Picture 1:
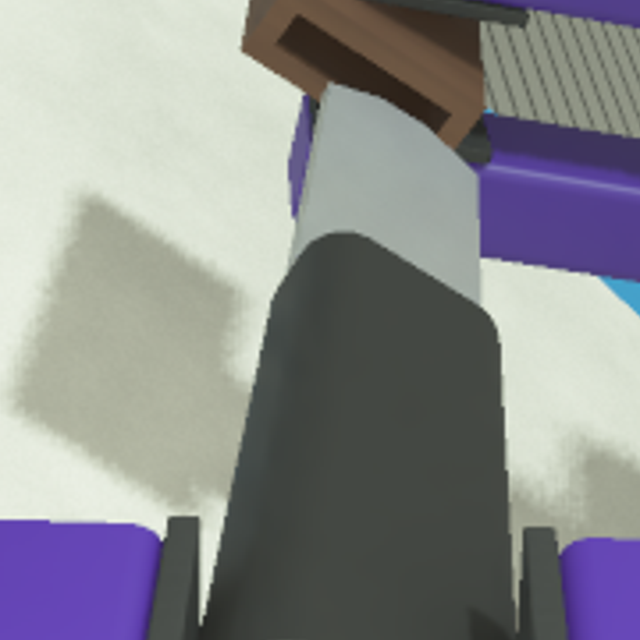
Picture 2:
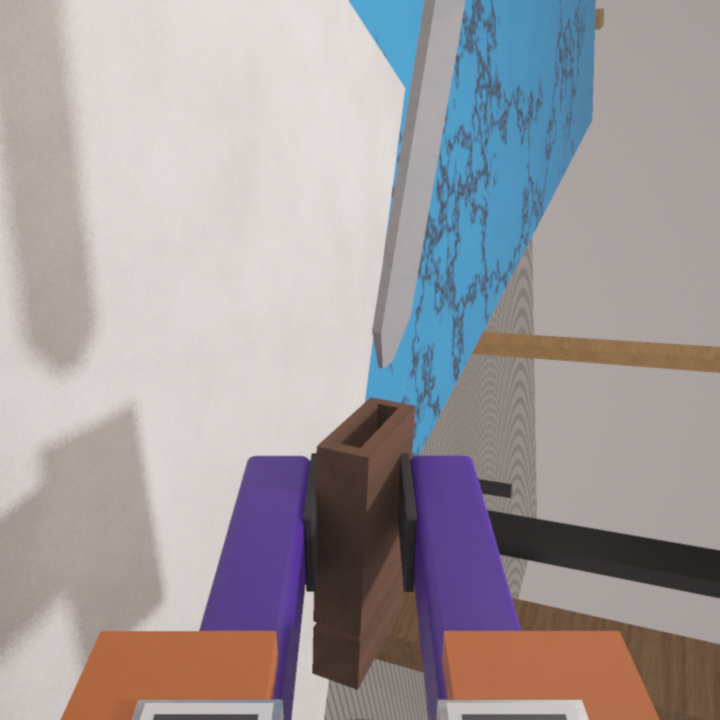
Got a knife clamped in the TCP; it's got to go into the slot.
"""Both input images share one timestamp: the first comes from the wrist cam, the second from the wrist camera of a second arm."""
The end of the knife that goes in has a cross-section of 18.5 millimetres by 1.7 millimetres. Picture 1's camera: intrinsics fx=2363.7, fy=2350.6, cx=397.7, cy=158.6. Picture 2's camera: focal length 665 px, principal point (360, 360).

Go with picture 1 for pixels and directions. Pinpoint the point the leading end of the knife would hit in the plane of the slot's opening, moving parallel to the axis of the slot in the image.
(401, 69)
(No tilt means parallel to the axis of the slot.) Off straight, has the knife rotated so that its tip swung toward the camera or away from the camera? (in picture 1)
Away from the camera
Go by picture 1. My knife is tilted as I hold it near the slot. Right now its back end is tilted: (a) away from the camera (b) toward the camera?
b
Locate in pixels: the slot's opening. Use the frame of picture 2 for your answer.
(369, 424)
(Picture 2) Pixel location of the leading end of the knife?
(385, 364)
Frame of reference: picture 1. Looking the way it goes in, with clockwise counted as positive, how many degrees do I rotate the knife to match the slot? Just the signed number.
+2
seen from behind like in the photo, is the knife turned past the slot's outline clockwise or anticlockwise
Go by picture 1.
anticlockwise
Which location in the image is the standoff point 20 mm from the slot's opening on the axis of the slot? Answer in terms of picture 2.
(374, 327)
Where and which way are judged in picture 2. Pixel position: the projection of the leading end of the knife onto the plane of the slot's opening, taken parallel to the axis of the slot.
(381, 433)
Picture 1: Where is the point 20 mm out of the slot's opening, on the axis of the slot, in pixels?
(360, 147)
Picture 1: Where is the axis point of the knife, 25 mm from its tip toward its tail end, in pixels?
(396, 182)
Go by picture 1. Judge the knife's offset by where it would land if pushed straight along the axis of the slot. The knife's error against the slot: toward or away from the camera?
Toward
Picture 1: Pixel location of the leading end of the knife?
(401, 115)
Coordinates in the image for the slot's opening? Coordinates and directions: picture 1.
(363, 79)
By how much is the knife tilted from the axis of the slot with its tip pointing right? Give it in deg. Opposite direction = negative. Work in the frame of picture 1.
1
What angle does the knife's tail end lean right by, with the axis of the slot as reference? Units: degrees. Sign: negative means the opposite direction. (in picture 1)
-1
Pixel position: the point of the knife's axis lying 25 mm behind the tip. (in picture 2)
(407, 230)
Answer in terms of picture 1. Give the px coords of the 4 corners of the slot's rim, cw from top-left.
(297, 13), (452, 114), (428, 145), (274, 45)
